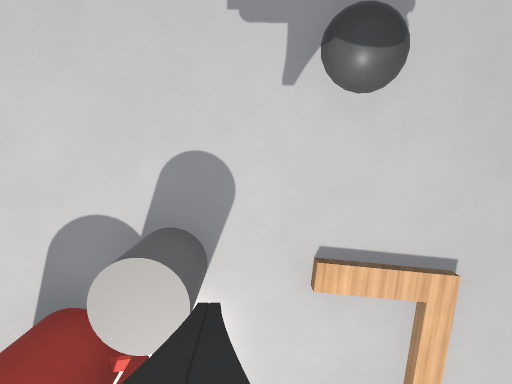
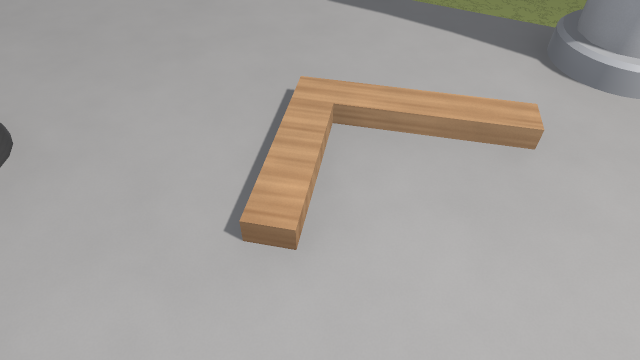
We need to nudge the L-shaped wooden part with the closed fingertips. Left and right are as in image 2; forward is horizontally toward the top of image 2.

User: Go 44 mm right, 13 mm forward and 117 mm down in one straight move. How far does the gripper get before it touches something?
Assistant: All the way
